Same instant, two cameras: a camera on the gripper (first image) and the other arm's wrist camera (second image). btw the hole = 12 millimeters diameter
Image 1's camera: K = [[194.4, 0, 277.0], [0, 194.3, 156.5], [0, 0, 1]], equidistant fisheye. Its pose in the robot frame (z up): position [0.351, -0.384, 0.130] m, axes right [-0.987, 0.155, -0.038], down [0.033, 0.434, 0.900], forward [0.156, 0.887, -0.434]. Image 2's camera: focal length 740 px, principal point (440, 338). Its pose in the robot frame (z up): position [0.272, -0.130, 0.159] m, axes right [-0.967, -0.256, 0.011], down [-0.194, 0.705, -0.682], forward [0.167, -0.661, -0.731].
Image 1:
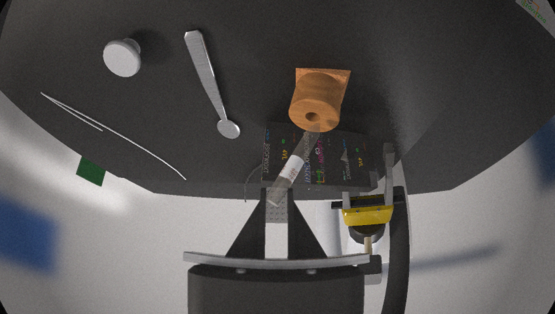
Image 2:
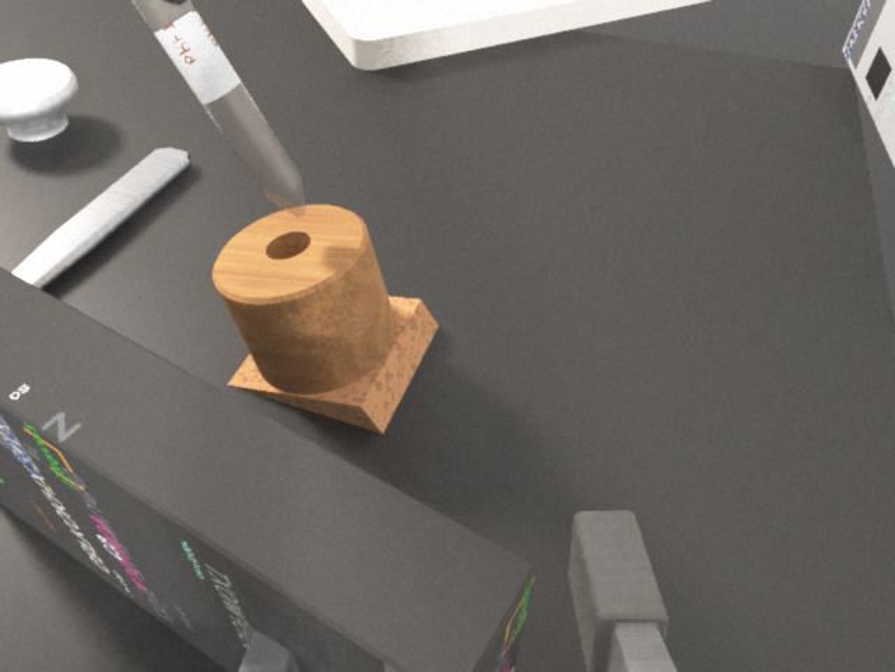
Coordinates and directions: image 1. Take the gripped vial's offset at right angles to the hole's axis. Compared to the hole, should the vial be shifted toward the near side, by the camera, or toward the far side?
Toward the far side, 3.0 mm.
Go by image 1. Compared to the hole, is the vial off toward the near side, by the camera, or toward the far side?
Toward the near side, 3.0 mm.
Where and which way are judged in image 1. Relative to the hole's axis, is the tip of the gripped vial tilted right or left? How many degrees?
16.3° right
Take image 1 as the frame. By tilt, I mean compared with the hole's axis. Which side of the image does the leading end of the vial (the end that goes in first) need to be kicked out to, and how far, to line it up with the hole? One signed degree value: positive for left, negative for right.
16.3°
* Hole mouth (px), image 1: (312, 117)
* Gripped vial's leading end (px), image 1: (318, 123)
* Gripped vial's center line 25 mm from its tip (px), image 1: (303, 149)
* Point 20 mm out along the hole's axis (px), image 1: (308, 138)
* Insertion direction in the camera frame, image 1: [0.25, -0.88, 0.41]
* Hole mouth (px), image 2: (288, 245)
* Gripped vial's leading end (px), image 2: (301, 214)
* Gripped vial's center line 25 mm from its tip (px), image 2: (243, 126)
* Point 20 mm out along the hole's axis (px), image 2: (260, 177)
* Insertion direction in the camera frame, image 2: [0.19, 0.72, 0.67]
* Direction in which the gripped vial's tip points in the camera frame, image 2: [0.44, 0.73, 0.53]
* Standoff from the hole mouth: 7.6 mm
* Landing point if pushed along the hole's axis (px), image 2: (311, 239)
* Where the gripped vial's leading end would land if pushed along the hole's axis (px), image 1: (319, 116)
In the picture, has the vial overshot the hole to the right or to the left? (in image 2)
It has overshot to the right.
